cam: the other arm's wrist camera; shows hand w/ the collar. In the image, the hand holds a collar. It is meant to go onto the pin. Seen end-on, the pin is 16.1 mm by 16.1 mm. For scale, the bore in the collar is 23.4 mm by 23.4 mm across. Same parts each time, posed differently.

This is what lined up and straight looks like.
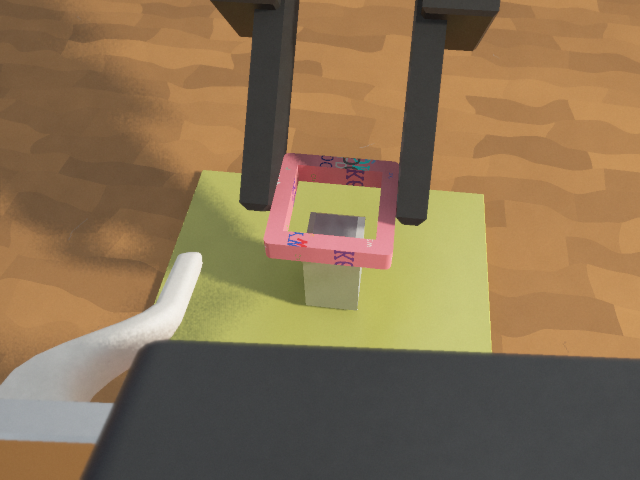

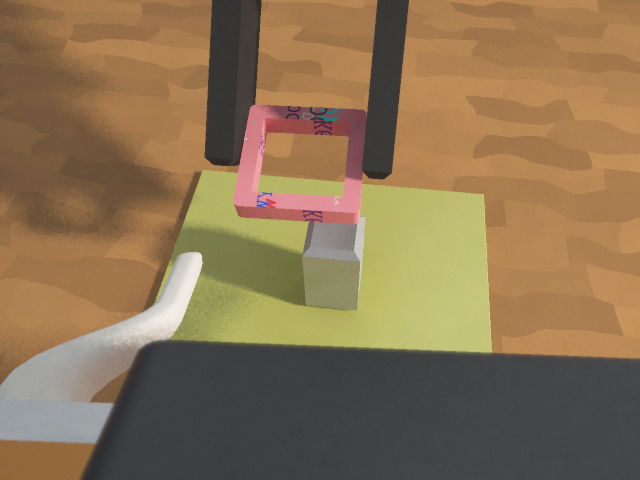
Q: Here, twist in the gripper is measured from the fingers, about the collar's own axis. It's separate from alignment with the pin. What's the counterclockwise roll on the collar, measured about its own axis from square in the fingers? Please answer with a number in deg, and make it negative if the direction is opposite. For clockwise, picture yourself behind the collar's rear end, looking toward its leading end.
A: 2
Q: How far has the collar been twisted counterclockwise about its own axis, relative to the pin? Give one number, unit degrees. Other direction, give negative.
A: 2
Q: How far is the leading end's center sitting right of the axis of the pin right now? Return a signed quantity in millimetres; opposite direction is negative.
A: -8
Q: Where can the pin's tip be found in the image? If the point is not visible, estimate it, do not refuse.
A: (334, 231)
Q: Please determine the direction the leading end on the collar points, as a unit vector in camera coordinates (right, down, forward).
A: [0.04, 0.44, 0.90]

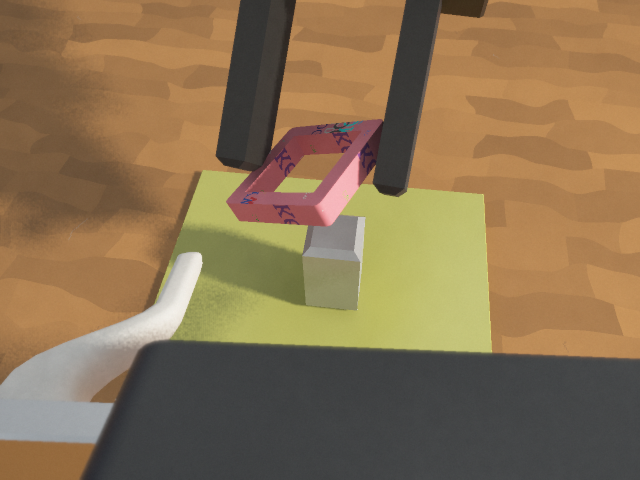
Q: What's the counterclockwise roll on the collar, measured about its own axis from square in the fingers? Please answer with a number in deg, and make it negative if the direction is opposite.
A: -18
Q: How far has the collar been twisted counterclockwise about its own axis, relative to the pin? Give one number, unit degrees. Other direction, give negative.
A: -23
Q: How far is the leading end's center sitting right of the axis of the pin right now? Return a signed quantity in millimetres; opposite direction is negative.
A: -5
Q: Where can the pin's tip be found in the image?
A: (334, 231)
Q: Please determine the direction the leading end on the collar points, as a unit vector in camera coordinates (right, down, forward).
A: [0.43, 0.71, 0.55]

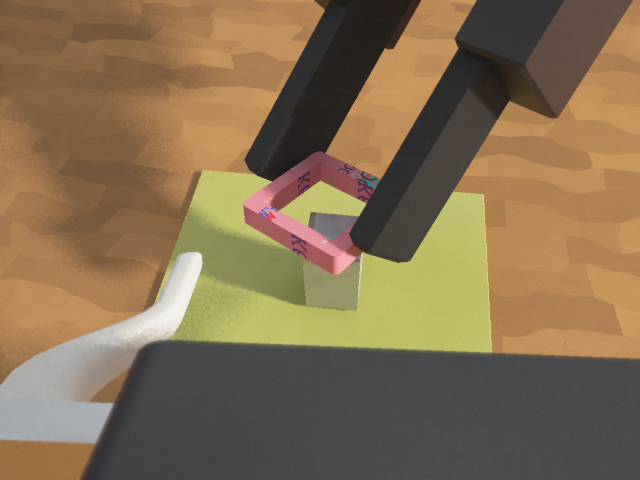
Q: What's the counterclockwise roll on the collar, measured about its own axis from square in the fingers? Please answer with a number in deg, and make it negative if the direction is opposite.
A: 9
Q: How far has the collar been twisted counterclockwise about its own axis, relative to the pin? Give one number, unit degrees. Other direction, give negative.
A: -32
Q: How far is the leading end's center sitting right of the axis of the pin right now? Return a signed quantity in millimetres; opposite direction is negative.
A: -2
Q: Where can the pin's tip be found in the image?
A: (334, 231)
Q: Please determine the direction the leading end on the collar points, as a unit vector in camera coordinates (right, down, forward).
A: [0.00, 0.73, 0.68]

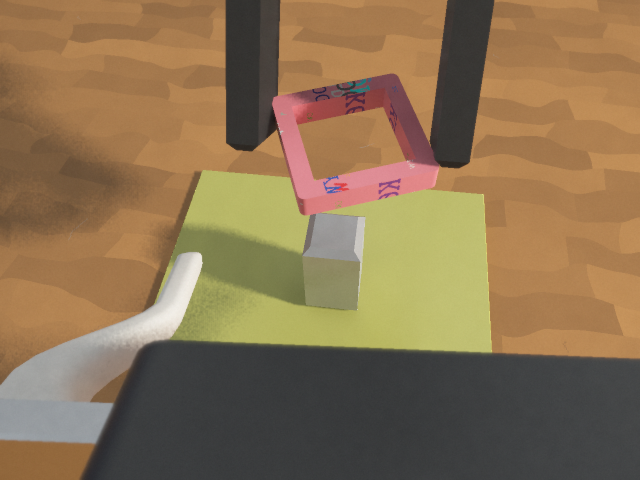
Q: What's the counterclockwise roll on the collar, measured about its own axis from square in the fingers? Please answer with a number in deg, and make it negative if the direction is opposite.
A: 21
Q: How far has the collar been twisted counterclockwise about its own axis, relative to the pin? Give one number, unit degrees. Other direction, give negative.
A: 21
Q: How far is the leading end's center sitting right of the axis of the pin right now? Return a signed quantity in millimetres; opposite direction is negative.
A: 4
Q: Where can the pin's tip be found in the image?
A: (334, 231)
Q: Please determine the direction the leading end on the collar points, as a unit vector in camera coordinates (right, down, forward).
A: [0.03, 0.53, 0.85]

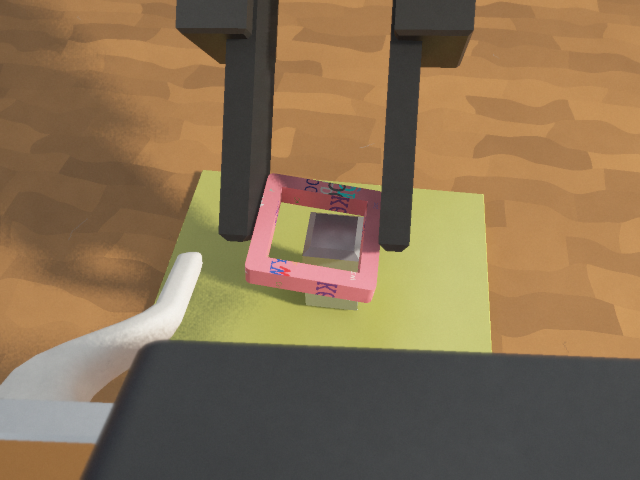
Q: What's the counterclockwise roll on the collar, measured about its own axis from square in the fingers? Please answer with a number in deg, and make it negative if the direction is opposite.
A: 0
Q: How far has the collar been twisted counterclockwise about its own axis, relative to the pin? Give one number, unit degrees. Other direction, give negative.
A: 0
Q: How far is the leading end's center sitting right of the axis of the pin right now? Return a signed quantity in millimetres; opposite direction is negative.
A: -5
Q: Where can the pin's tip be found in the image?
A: (334, 231)
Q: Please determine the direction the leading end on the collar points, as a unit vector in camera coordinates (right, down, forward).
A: [-0.10, 0.59, 0.80]

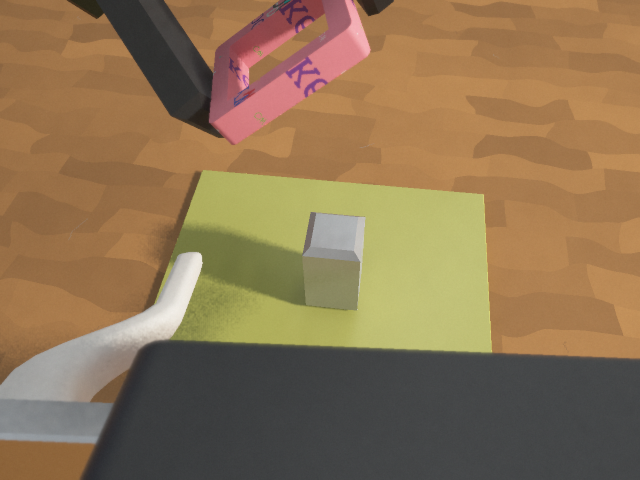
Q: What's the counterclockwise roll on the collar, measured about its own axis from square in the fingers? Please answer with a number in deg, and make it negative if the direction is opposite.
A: -10
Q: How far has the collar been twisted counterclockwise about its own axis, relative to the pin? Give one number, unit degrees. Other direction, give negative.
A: 16
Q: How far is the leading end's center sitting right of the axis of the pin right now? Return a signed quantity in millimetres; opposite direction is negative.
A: -9
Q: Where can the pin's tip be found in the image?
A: (334, 231)
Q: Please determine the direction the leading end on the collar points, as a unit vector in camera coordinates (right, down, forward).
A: [0.56, 0.56, 0.61]

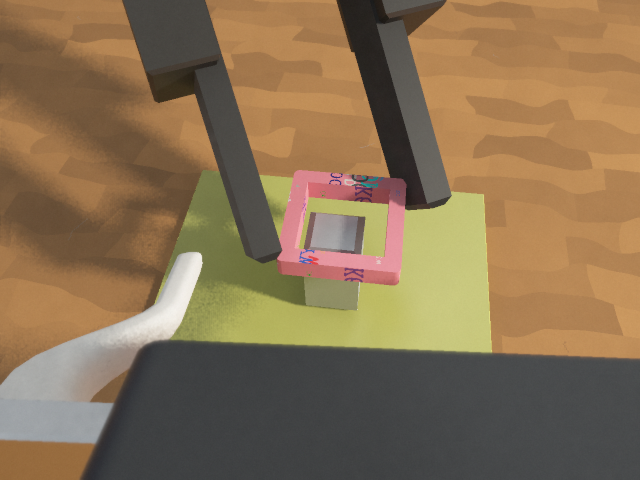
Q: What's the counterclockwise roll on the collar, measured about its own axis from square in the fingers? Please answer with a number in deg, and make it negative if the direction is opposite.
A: -29
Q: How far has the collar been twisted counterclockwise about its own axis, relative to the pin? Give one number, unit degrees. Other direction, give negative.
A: 0
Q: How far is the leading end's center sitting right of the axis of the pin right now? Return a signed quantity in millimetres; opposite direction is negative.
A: 3
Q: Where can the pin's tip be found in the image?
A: (334, 231)
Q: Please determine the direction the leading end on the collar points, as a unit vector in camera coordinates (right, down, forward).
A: [0.02, 0.60, 0.80]
